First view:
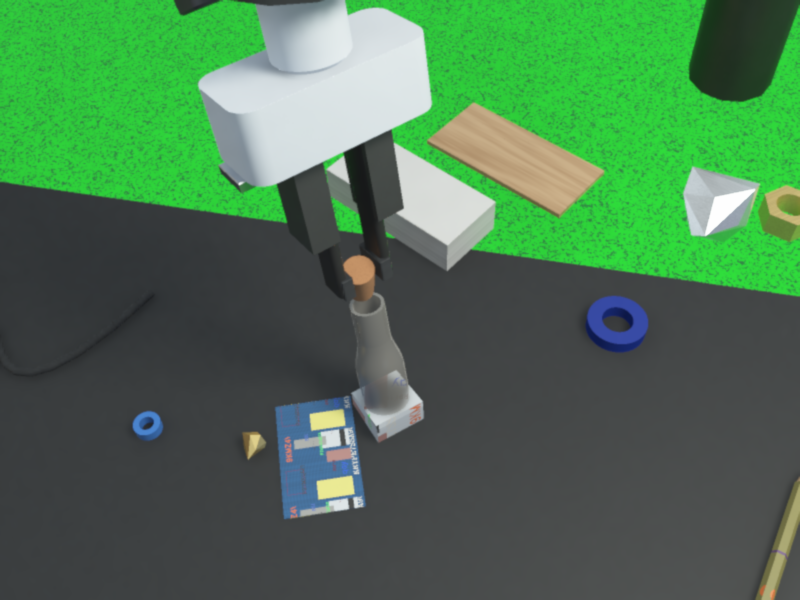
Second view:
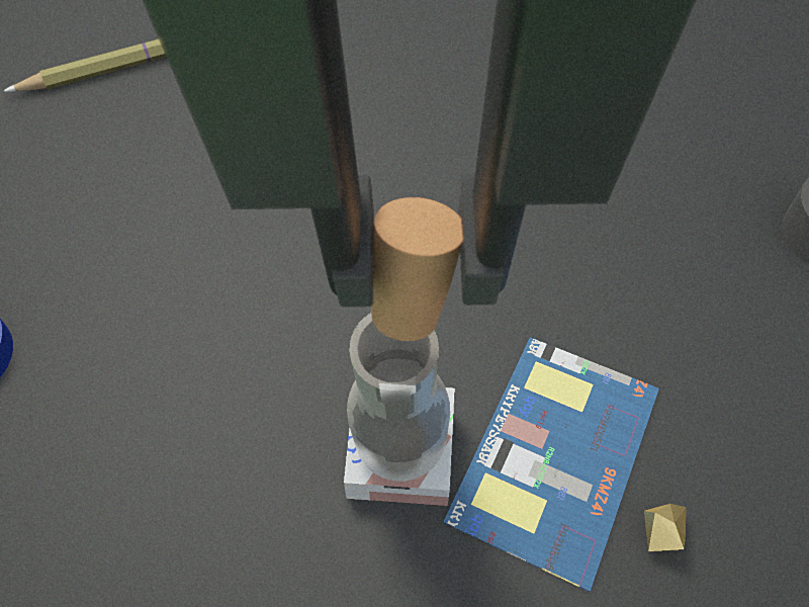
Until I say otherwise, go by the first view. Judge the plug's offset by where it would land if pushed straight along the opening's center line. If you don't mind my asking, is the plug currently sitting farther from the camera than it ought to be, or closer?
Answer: closer
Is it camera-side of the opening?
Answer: Yes.
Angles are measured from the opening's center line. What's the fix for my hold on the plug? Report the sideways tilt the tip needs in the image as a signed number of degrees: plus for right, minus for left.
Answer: 2°
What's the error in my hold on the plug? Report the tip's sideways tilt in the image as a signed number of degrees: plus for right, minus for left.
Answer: -2°
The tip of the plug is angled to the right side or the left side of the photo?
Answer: It is angled to the left side.
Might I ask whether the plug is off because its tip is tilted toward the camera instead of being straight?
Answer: No
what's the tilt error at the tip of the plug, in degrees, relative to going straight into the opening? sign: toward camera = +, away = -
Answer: -23°
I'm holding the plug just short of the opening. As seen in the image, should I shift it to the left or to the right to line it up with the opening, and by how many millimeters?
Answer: To the right, 1.6 mm
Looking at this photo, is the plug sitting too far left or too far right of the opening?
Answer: It's sitting too far left.
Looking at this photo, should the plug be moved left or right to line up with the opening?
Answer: It should be moved right.
